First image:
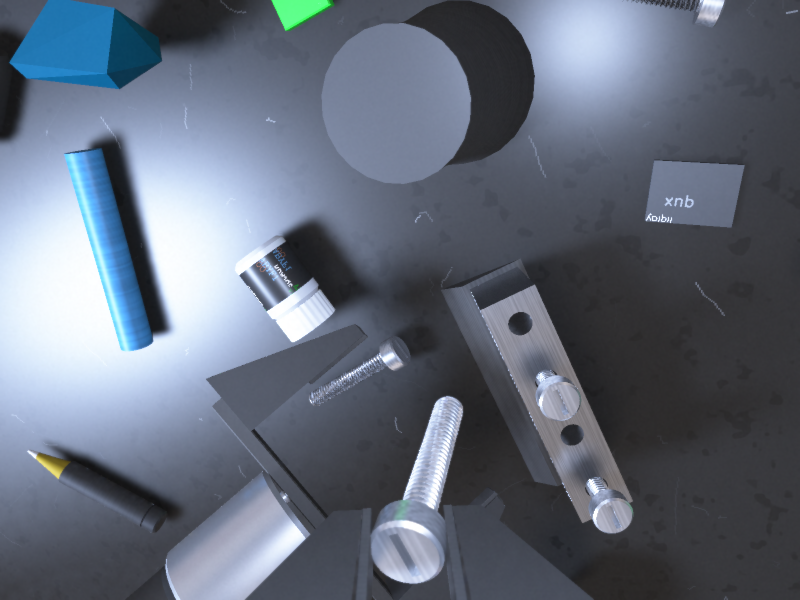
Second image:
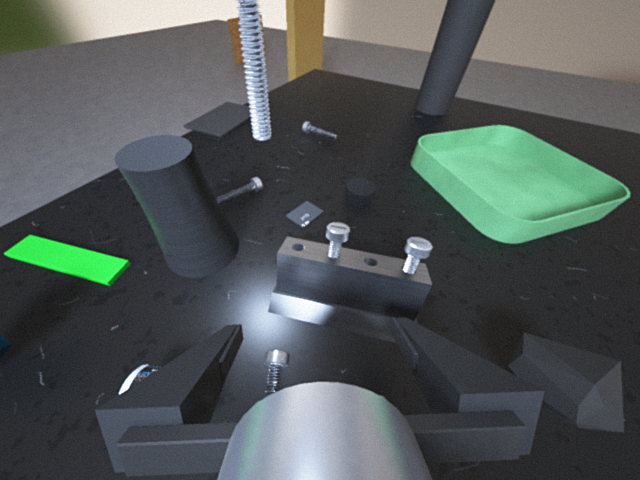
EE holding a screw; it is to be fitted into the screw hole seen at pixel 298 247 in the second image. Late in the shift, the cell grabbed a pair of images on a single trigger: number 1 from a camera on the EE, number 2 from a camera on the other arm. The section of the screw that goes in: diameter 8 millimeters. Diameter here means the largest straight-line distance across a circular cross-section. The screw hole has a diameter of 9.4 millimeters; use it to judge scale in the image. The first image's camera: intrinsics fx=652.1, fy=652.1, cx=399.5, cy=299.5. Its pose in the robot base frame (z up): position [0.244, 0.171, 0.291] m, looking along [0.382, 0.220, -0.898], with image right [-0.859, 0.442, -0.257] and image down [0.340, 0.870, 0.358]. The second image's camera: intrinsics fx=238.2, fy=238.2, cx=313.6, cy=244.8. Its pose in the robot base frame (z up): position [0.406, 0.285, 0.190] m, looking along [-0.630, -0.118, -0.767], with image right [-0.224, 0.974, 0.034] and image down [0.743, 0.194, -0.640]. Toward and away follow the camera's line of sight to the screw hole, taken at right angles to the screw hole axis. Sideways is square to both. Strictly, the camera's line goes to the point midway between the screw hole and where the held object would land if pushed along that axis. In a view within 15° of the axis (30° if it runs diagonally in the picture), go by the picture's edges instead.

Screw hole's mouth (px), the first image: (520, 323)
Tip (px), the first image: (449, 408)
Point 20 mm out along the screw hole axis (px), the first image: (531, 339)
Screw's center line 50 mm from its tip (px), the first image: (411, 534)
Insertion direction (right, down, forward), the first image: [-0.01, -0.24, 0.97]
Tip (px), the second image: (262, 137)
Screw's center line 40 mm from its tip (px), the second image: (248, 9)
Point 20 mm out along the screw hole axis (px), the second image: (300, 222)
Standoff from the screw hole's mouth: 75.2 mm
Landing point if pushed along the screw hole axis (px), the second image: (264, 269)
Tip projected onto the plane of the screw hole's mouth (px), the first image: (432, 329)
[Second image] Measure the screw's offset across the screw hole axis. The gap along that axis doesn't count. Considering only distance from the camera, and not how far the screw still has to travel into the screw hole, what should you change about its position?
Move it farther from the camera
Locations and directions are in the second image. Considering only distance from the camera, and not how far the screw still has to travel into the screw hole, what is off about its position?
It is too close to the camera
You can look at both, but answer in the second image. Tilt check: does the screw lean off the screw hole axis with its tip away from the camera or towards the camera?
Away
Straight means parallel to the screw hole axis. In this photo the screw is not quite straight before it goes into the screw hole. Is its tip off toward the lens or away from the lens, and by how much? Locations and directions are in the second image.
Away from the lens, 15°
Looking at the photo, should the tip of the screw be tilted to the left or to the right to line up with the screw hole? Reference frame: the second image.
To the left.
